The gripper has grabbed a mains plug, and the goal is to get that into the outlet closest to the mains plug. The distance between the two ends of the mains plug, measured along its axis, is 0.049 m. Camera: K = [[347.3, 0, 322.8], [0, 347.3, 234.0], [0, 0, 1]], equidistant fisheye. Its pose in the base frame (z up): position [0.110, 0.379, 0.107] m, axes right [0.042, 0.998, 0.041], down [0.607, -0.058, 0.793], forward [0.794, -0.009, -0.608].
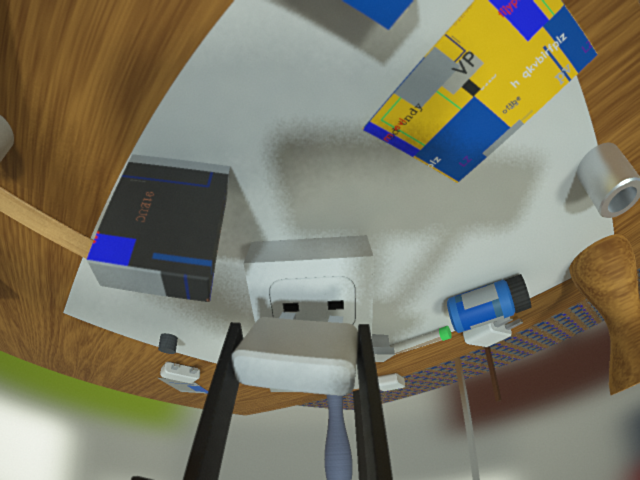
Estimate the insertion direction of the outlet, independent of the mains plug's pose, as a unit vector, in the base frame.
[0.48, 0.00, -0.88]

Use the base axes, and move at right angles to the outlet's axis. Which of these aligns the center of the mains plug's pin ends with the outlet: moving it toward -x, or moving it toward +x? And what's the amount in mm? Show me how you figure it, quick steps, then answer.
Move to the right ≈ 0.2 mm, along [0.07, 1.00, 0.04]
Move away from the viewer ≈ 1.3 mm, along [0.88, -0.08, 0.47]
x: 0.2 × 0.07 + 1.3 × 0.88 = 1.2 mm
Final answer: +x, 1.2 mm

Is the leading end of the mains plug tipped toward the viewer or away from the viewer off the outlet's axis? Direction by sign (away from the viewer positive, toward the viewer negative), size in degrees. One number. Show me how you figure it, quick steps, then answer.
Leading end at (312, 317)
30 mm back along its center line: (300, 349)
If it were straight, that would be at (312, 364)
The difference has a component of 12.4 px toward the viewer
At about 1.81 px/mm, that's 12.4 / 1.81 = 6.9 mm
Its rear end leans asin(6.9 / 30) = 13° that way, so its leading end points away from the viewer
Final answer: +13

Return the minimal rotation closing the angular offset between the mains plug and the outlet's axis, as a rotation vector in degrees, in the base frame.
[-7, 14, -4]

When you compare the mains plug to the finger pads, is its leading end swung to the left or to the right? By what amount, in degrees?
Right, 7 degrees

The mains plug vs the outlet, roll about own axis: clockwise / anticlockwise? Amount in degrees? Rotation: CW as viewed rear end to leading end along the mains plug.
Clockwise, 3 degrees

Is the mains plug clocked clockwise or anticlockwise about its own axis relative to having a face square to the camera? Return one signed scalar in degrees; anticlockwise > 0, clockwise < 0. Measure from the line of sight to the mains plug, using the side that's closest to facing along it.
+18

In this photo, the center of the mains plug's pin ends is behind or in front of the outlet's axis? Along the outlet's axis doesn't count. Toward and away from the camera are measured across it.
In front

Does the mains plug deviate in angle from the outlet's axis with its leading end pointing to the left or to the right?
Right

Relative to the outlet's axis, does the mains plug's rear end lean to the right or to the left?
Left
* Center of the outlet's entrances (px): (313, 306)
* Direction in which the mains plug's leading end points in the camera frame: [0.13, -0.18, 0.97]
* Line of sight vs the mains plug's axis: 26 degrees
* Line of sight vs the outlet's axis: 36 degrees
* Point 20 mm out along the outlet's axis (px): (312, 332)
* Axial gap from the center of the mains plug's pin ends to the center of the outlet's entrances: 11.0 mm
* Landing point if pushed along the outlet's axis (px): (313, 304)
